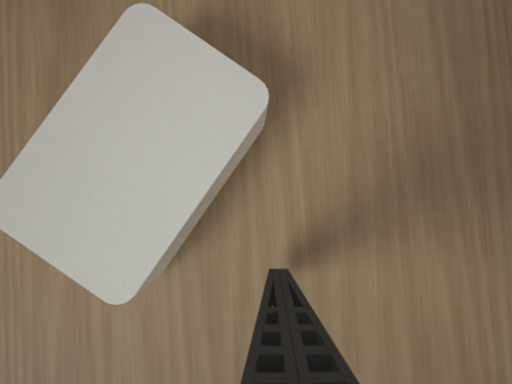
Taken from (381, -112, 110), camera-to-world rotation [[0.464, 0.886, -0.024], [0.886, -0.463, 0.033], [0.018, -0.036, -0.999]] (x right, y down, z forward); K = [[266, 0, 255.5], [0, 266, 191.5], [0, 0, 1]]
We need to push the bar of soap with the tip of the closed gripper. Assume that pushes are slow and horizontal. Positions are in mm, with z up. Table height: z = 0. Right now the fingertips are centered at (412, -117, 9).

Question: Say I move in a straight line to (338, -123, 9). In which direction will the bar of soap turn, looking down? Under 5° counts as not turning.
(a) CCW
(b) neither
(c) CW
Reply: a
